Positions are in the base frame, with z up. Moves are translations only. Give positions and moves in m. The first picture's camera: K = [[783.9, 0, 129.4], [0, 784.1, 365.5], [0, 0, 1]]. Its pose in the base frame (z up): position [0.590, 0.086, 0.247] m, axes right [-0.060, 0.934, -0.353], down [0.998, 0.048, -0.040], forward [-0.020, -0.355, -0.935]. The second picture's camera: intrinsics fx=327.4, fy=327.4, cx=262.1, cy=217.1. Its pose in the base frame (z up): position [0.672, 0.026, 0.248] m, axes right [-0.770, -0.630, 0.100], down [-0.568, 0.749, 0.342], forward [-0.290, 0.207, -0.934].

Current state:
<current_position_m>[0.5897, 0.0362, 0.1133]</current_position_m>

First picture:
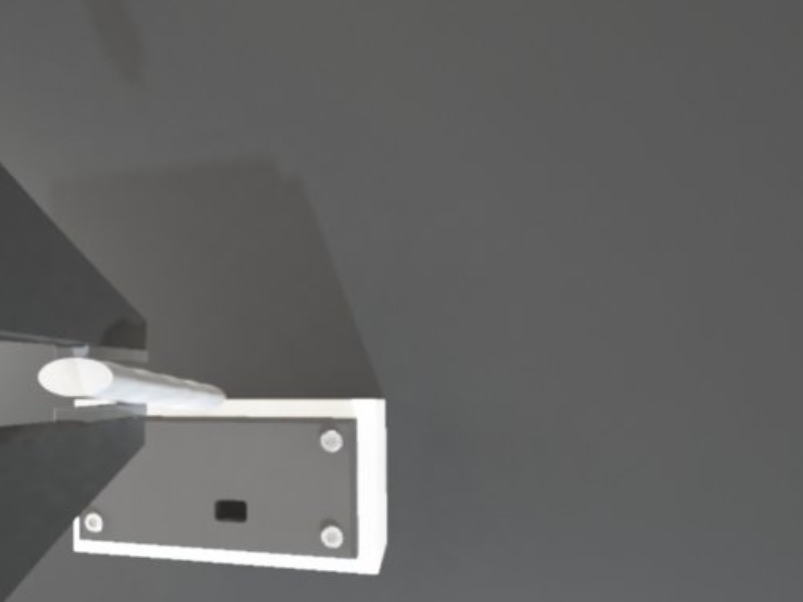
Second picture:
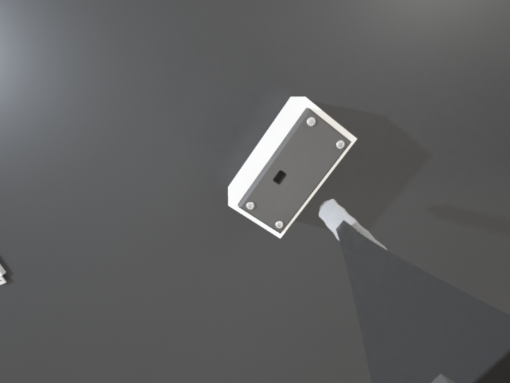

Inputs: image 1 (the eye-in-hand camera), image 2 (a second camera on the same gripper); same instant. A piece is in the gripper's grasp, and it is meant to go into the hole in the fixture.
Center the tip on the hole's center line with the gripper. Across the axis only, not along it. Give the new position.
[0.6175, 0.0409, 0.1133]
